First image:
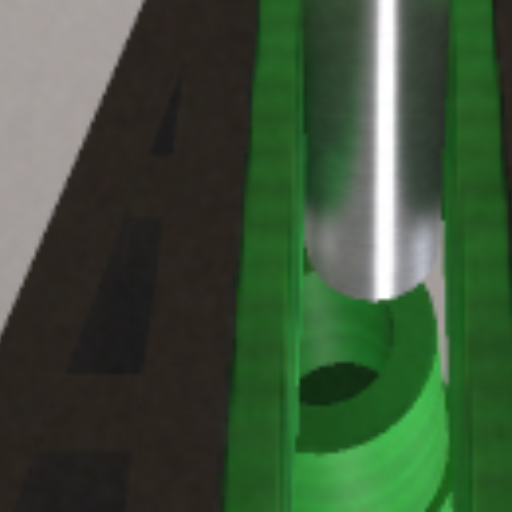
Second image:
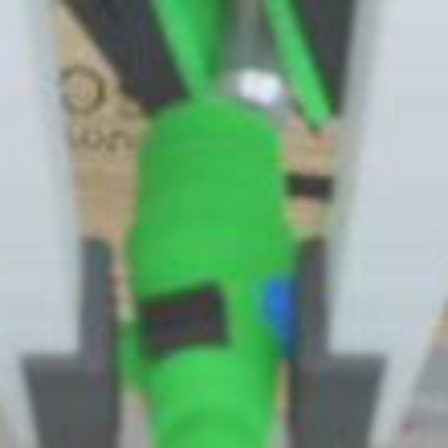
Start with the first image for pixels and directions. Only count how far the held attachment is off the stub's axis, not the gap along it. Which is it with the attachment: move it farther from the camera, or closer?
Move it farther from the camera, 1.2 mm.

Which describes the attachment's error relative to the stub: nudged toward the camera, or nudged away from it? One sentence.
It's nudged toward the camera.

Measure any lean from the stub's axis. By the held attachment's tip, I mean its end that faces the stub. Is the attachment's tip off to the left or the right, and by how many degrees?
The left, 5°

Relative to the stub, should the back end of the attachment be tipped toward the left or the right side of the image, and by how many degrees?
Toward the left side, 5 degrees

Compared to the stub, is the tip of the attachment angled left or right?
Left.

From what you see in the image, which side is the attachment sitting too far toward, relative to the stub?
The left
